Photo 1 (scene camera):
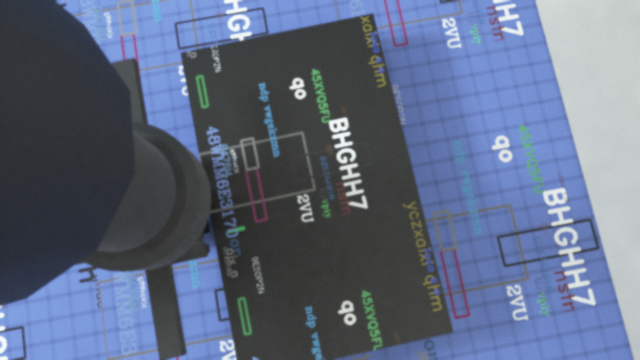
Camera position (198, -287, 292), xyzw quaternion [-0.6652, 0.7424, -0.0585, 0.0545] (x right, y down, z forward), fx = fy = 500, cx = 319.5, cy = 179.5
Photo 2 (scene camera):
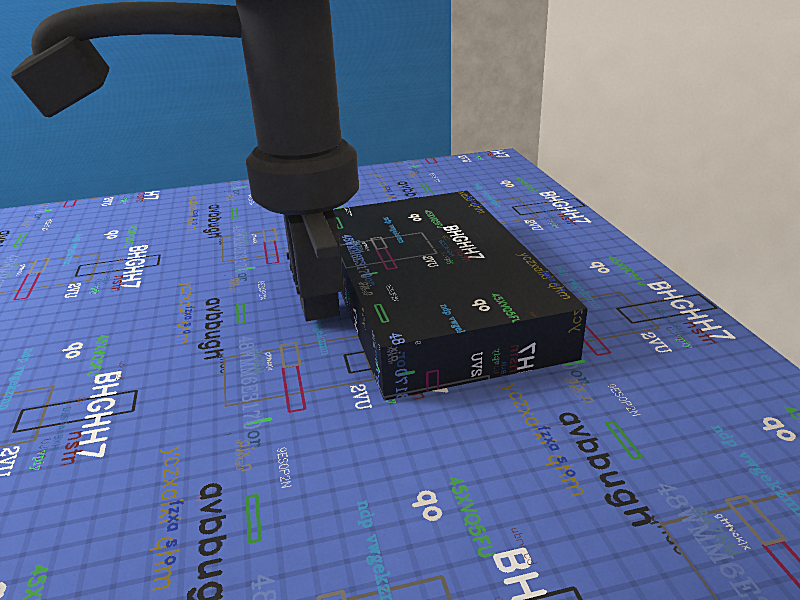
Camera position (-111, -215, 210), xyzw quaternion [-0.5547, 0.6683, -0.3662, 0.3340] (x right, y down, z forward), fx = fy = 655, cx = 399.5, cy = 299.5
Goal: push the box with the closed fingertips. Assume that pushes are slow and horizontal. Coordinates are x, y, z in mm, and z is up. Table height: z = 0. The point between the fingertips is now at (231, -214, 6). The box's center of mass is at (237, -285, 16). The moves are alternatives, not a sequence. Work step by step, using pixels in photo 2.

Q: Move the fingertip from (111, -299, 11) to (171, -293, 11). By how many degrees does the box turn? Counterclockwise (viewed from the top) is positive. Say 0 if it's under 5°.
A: Center of mass: (433, 275)
Path: (519, 410) to (473, 340)
Looking along the push, its line passes 1 mm right of the center of mass.
That leaves almost no lever to turn it.
Answer: 0

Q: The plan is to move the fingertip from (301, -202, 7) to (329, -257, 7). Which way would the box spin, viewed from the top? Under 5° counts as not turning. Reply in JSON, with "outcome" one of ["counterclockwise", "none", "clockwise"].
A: Center of mass: (433, 275)
Path: (297, 258) to (370, 233)
Looking along the push, its line passes 94 mm left of the center of mass.
Pushing on the left turns it clockwise.
Answer: {"outcome": "clockwise"}

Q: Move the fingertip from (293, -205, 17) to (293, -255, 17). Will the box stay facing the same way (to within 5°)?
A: Center of mass: (433, 275)
Path: (299, 249) to (373, 241)
Looking along the push, its line passes 56 mm left of the center of mass.
Pushing on the left turns it clockwise.
Answer: No.

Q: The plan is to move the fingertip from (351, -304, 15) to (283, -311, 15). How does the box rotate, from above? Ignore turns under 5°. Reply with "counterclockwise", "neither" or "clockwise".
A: Center of mass: (433, 275)
Path: (426, 205) to (456, 241)
Looking along the push, its line passes 30 mm left of the center of mass.
Pushing on the left turns it clockwise.
Answer: clockwise
